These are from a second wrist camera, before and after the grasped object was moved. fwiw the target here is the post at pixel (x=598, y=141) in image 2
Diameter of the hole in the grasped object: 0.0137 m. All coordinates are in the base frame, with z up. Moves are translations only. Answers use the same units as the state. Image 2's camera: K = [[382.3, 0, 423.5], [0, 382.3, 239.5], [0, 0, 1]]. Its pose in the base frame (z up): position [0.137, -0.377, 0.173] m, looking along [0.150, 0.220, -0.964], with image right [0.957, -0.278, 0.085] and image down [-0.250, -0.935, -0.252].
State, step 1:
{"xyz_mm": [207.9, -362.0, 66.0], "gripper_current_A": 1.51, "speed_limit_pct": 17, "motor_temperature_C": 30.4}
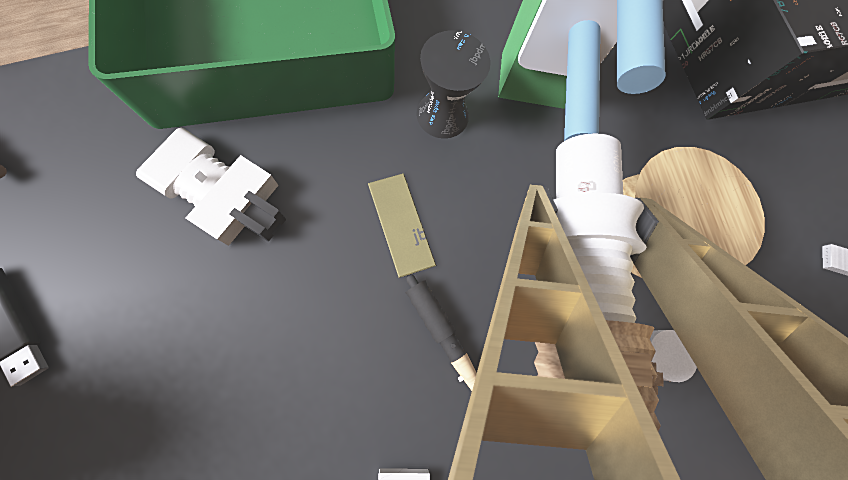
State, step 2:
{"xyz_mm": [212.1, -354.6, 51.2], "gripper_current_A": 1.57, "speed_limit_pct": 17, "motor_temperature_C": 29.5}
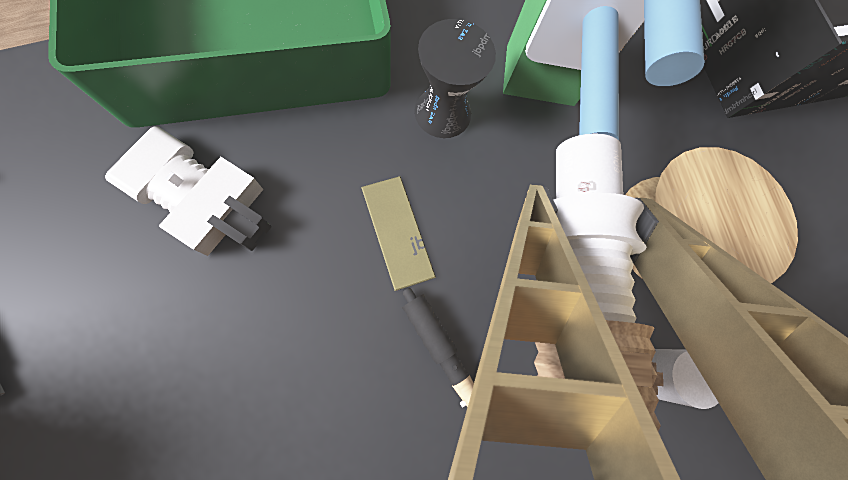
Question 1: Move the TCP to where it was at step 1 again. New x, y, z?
[207.9, -362.0, 66.0]
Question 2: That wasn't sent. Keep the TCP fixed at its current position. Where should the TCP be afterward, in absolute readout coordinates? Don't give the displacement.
[212.1, -354.6, 51.2]
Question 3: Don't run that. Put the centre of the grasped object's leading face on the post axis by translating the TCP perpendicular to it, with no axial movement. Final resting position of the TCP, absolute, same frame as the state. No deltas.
[215.3, -356.0, 52.0]
